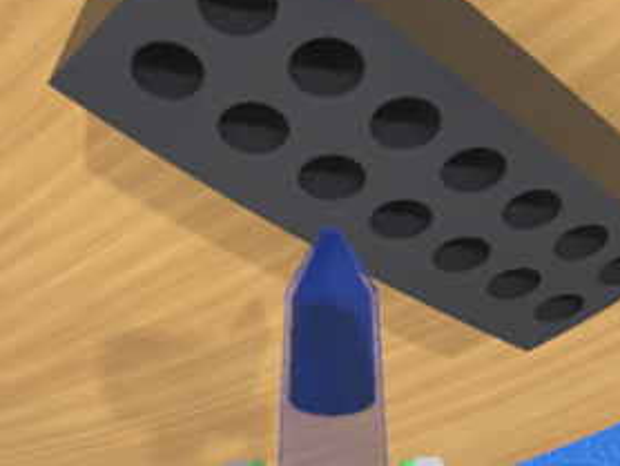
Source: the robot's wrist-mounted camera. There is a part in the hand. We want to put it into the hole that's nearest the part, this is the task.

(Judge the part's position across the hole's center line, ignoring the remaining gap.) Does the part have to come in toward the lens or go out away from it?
in
